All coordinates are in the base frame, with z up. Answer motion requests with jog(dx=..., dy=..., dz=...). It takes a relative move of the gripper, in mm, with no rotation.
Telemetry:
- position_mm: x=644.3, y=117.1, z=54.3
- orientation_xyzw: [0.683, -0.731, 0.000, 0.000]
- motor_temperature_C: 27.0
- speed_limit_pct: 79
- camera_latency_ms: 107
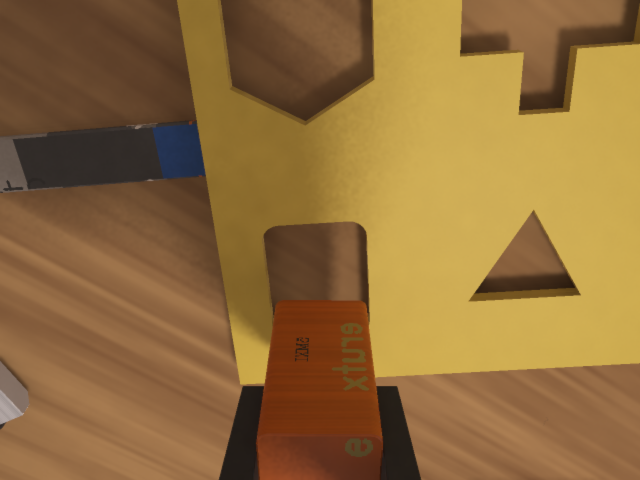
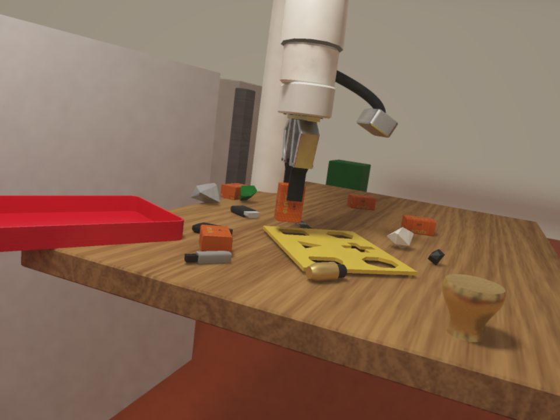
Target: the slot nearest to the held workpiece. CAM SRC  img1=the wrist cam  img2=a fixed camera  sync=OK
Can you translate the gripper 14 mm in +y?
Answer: jog(dx=0.0, dy=14.0, dz=0.0)
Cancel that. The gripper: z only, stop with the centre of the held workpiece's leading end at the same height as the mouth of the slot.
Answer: jog(dx=0.0, dy=0.0, dz=-16.4)
